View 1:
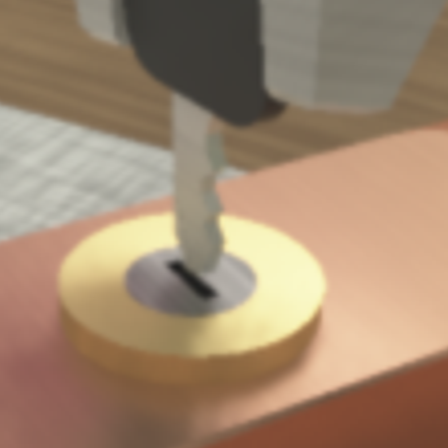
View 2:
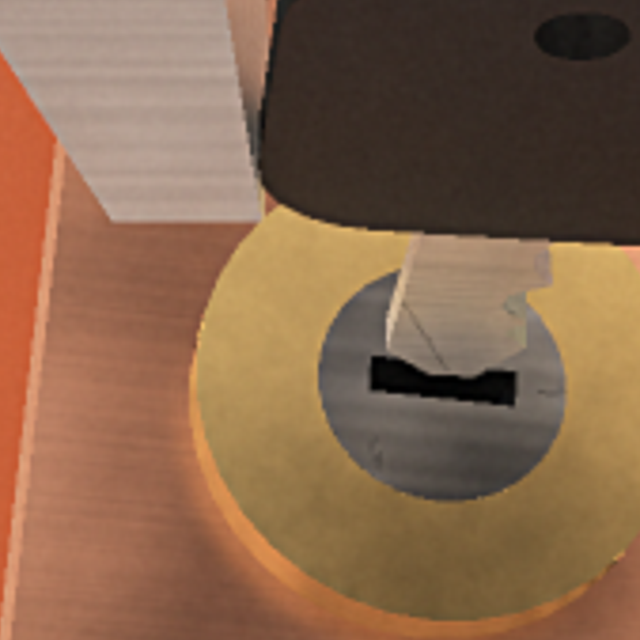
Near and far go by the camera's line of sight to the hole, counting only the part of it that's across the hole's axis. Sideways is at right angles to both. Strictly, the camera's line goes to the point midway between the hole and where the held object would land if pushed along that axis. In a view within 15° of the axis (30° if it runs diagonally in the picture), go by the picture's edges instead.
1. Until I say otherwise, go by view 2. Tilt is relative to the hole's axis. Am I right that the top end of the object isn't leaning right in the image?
Yes
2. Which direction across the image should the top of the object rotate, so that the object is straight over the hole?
Right
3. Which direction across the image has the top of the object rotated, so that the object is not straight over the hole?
Left
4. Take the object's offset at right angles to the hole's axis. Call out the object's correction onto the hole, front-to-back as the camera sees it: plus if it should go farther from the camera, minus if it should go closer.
-0.9 mm
